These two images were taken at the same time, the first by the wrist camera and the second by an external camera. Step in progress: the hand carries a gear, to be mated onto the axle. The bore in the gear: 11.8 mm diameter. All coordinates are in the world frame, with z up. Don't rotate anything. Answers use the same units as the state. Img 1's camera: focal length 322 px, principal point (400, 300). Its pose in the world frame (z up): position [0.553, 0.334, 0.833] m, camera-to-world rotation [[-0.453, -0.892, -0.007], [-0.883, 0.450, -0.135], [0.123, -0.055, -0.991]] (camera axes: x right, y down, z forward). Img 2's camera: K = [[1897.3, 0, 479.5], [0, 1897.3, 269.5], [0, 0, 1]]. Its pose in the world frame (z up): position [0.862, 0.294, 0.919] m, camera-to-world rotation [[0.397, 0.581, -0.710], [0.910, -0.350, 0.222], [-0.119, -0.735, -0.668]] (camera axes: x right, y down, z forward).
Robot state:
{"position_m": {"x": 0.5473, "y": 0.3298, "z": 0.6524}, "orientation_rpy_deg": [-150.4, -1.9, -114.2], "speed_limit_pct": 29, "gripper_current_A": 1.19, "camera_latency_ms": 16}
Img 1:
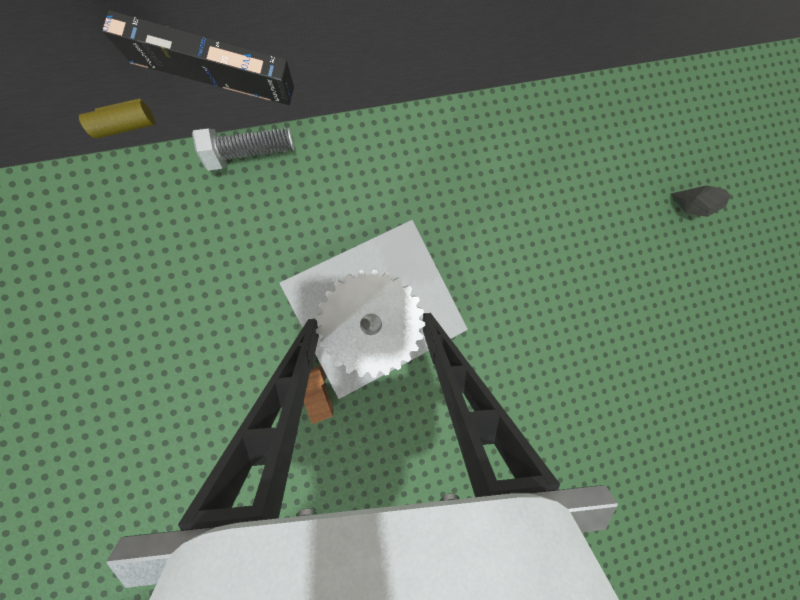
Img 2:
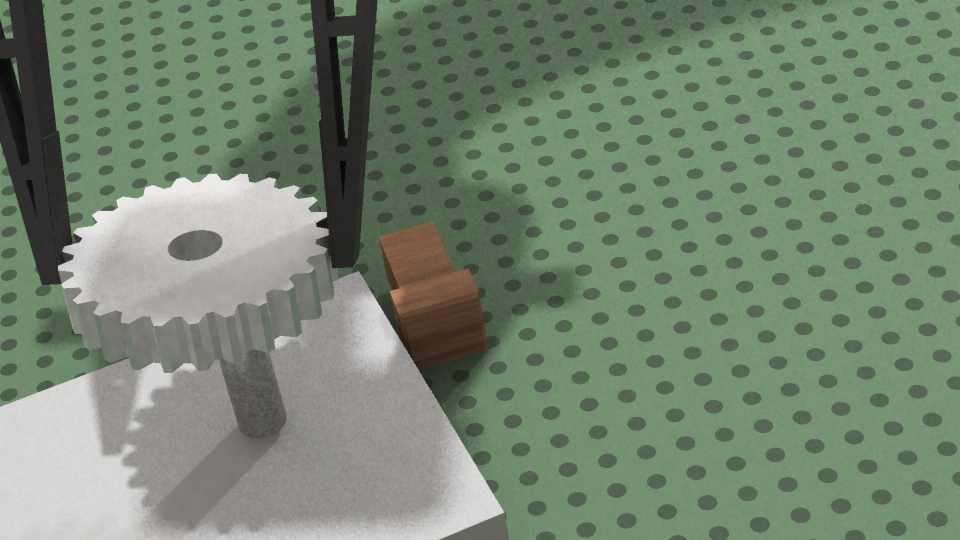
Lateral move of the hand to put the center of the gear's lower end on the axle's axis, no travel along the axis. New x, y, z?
{"x": 0.5471, "y": 0.3341, "z": 0.6524}
